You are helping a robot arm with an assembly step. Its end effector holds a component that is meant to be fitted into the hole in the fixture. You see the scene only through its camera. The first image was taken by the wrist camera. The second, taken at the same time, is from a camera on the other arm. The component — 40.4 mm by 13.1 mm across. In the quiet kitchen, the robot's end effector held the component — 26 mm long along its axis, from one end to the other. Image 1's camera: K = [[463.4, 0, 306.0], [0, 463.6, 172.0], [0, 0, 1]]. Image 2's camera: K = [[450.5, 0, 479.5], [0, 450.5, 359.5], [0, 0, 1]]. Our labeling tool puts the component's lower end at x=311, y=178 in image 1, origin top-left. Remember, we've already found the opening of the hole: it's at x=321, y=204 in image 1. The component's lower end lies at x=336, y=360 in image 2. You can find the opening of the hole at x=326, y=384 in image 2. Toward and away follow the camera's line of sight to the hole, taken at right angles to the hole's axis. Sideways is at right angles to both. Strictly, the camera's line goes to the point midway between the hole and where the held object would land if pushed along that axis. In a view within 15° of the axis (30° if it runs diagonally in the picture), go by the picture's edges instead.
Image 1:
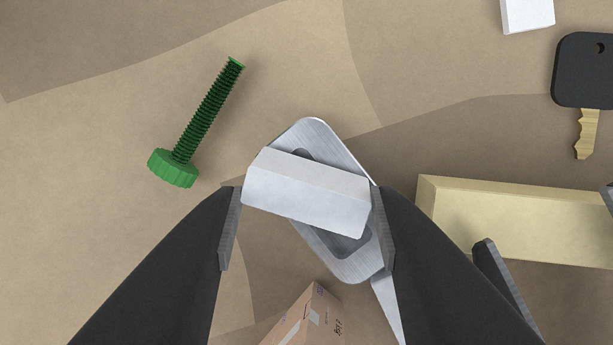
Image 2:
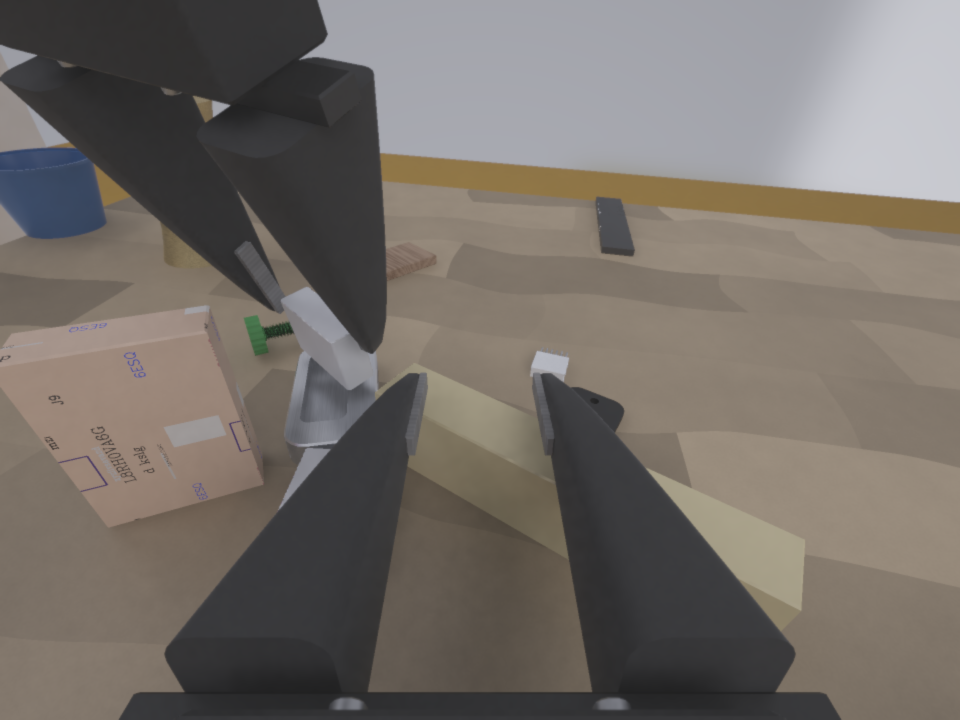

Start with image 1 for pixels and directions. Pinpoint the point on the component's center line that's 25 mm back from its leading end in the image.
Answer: x=305, y=201
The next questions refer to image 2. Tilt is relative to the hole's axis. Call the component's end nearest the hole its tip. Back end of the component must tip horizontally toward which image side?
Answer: Right
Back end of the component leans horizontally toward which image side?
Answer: Left
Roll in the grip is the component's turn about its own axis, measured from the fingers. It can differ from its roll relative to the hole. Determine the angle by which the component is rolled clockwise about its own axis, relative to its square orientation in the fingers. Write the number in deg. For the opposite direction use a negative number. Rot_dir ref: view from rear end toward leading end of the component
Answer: 17
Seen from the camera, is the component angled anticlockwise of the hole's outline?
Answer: Yes
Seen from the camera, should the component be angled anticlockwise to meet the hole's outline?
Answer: No
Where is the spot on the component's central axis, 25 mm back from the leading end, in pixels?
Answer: x=319, y=315
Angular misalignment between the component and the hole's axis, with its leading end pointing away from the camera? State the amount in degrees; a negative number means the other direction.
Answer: 5
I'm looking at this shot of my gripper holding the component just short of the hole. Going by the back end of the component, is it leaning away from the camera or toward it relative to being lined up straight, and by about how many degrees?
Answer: Toward the camera, 5°
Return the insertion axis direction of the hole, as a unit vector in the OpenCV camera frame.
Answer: [-0.04, 0.80, 0.59]
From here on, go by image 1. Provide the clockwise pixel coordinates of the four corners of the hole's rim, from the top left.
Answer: x=266, y=172, x=302, y=143, x=376, y=235, x=339, y=263
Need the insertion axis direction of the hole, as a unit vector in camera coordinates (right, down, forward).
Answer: [0.07, -0.13, 0.99]
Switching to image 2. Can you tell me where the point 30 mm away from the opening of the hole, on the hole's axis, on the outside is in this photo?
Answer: x=314, y=323
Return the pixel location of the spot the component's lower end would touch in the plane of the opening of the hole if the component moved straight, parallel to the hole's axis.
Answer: x=337, y=368
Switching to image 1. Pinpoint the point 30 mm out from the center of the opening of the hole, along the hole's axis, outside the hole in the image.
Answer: x=317, y=222
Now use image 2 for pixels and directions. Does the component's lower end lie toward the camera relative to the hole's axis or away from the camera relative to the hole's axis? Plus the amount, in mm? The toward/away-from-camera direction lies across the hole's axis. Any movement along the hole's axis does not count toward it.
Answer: away, 9.7 mm
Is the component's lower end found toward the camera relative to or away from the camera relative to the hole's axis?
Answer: away
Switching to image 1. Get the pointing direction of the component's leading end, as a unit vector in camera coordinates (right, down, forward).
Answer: [0.09, -0.29, 0.95]
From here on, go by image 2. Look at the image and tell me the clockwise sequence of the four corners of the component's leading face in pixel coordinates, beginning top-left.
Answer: x=299, y=347, x=324, y=332, x=375, y=374, x=349, y=391
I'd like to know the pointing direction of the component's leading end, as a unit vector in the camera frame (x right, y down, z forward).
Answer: [0.05, 0.72, 0.70]
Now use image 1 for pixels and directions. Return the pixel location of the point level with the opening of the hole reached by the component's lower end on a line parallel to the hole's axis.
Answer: x=312, y=176
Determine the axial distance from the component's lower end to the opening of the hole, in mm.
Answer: 4.5 mm
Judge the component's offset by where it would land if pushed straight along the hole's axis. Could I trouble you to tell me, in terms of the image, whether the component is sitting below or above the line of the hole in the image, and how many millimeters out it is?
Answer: Above, 10.6 mm
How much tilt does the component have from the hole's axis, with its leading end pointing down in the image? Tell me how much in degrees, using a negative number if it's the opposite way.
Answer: -9
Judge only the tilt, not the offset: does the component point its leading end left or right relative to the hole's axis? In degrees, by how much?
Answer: right, 1°
